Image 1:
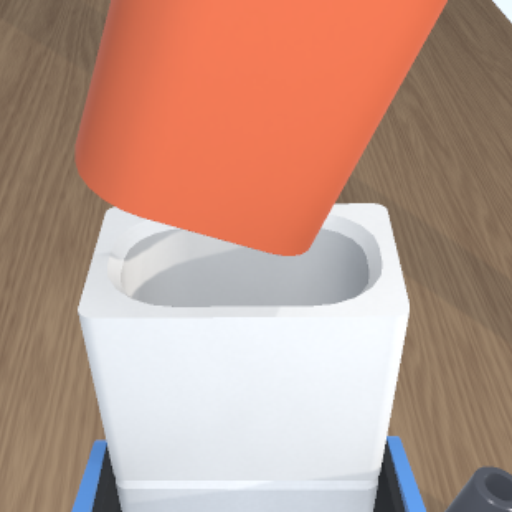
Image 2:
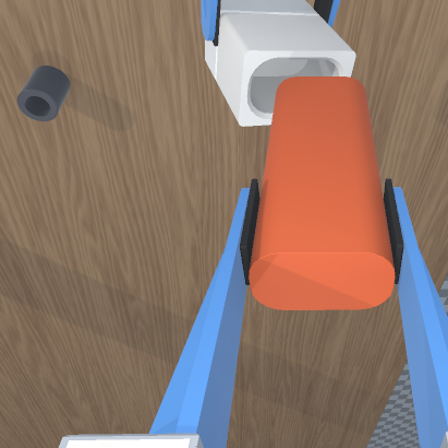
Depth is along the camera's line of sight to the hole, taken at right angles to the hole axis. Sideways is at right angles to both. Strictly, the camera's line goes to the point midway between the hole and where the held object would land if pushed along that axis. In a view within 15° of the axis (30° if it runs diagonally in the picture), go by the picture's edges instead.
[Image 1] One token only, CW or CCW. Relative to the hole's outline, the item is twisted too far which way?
CCW

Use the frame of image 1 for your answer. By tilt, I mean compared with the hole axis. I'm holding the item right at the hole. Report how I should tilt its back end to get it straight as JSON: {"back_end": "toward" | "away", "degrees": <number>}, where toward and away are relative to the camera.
{"back_end": "away", "degrees": 3}

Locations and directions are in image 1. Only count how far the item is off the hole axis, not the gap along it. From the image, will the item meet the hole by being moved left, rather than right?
No

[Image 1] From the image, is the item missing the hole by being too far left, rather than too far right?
Yes

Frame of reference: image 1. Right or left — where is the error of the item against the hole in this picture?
Left

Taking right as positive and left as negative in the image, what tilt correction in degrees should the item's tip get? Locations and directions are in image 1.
24°

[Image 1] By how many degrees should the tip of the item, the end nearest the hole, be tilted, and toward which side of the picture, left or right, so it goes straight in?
24° to the right

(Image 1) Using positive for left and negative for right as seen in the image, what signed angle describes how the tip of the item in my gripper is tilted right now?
24°
